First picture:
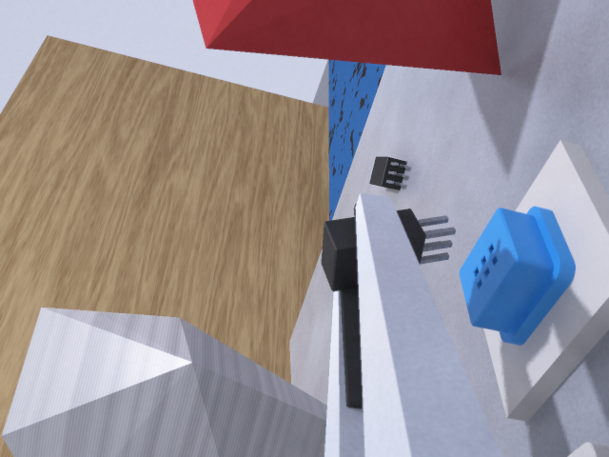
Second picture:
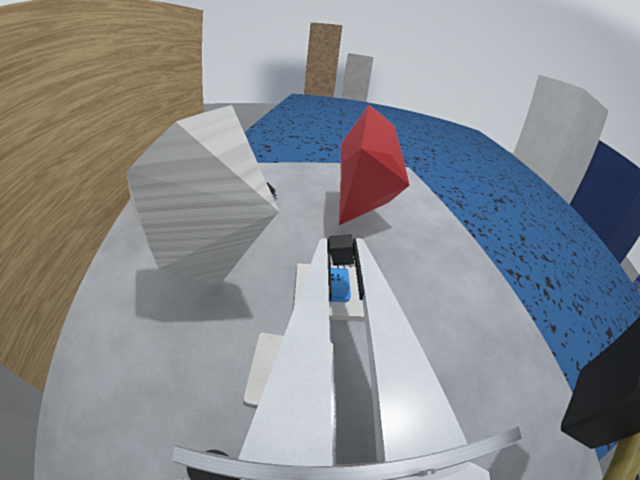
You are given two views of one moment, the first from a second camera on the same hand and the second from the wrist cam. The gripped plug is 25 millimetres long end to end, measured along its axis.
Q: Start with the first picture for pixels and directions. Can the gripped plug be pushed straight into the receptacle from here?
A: Not yet. Swing the gripped plug's back end 21° toward the top of the picture and 3° away from the viewer, pivoting on its leading end. Shift the gripped plug 4 mm toward the bottom of the picture and 3 mm away from the viewer. Then push it straight in.
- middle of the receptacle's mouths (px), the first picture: [484, 266]
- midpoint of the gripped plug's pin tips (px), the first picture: [447, 237]
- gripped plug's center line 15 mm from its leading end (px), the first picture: [377, 249]
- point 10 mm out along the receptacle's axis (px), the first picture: [440, 256]
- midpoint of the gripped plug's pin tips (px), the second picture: [344, 265]
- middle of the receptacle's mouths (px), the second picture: [332, 276]
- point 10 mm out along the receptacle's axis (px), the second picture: [335, 265]
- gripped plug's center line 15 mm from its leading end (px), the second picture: [342, 251]
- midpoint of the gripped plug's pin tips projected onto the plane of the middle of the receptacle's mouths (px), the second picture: [341, 277]
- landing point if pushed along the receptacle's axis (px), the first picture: [496, 248]
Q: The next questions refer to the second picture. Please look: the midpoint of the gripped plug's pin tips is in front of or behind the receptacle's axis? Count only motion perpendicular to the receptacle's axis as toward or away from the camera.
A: behind
